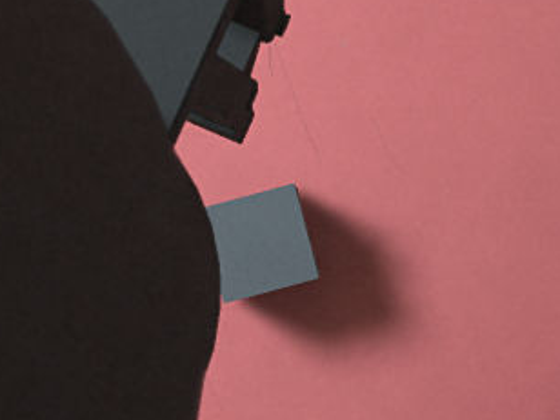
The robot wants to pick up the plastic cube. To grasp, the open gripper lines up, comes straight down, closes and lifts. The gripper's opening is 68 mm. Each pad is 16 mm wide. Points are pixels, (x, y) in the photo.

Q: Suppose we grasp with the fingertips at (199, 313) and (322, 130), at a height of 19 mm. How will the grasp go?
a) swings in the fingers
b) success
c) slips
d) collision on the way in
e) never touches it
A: b
